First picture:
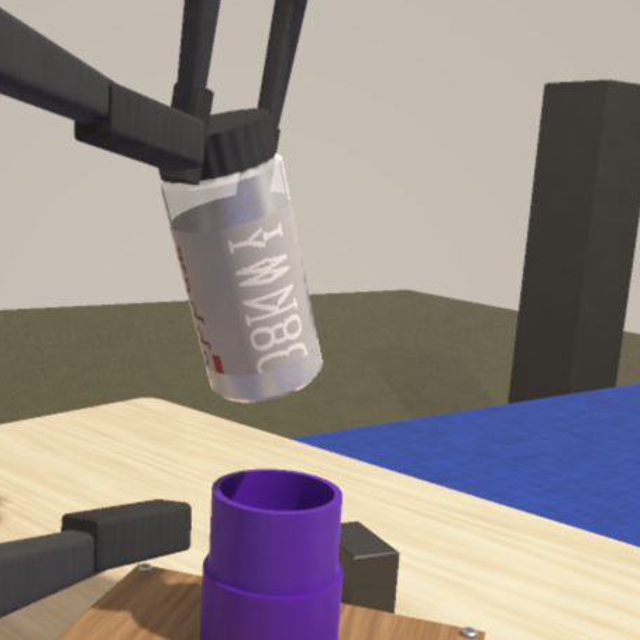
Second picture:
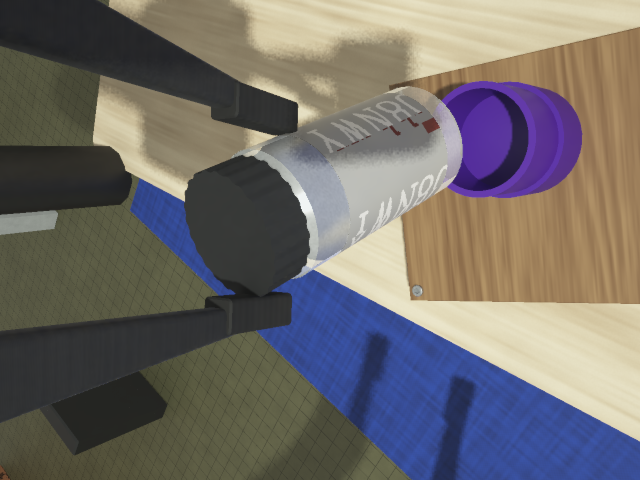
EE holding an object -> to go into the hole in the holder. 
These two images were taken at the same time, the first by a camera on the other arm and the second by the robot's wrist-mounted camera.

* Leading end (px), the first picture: (267, 377)
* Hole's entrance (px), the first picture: (277, 489)
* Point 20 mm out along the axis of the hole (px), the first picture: (280, 432)
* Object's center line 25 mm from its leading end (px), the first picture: (251, 307)
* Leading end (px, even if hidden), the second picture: (417, 140)
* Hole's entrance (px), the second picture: (477, 140)
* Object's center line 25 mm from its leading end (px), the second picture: (371, 163)
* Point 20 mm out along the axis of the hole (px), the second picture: (455, 139)
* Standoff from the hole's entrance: 38 mm
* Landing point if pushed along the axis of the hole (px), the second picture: (463, 141)
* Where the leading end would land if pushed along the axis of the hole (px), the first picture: (261, 486)
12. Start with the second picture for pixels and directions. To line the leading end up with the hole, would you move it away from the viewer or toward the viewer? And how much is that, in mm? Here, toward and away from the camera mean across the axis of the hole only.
6 mm toward
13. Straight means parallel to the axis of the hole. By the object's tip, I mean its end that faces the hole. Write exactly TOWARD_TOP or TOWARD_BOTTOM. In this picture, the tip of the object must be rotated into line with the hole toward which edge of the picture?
TOWARD_BOTTOM
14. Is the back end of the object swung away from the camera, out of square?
Yes
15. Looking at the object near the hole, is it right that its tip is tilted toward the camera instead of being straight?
Yes
